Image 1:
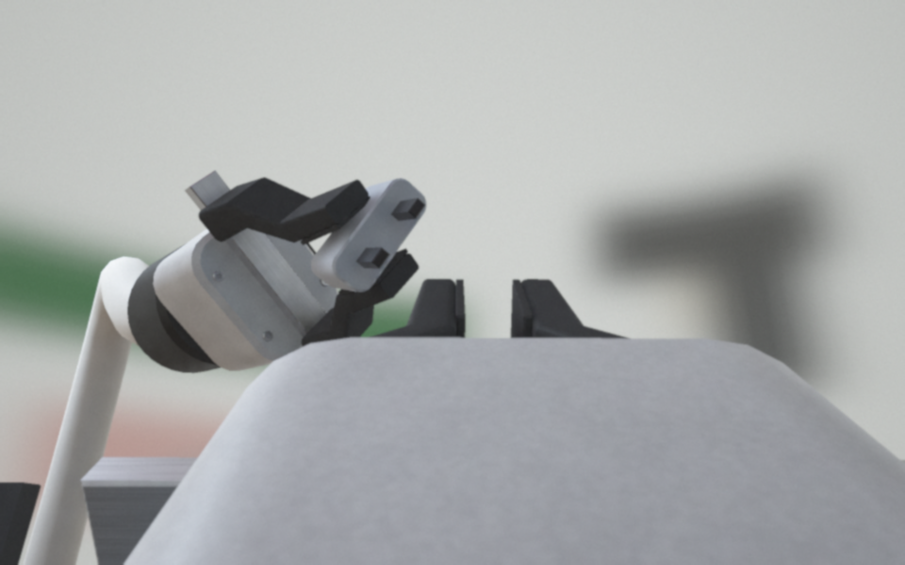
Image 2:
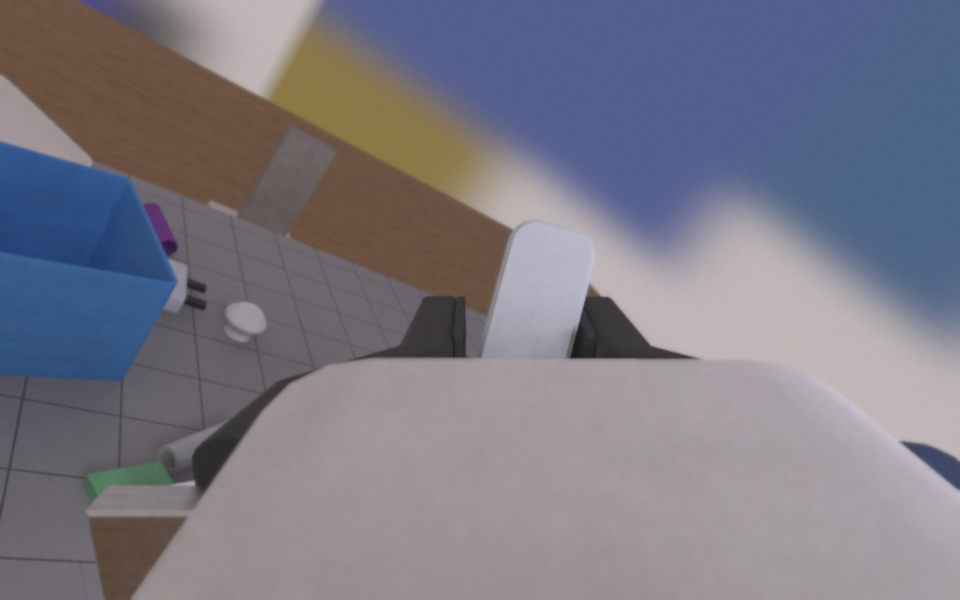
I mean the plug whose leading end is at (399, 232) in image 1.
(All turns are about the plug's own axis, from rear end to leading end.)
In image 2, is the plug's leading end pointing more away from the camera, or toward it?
away

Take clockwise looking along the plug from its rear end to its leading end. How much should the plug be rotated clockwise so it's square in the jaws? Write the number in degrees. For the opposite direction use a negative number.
-15

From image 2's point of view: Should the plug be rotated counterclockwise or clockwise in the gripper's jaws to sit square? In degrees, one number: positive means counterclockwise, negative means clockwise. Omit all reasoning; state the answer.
15
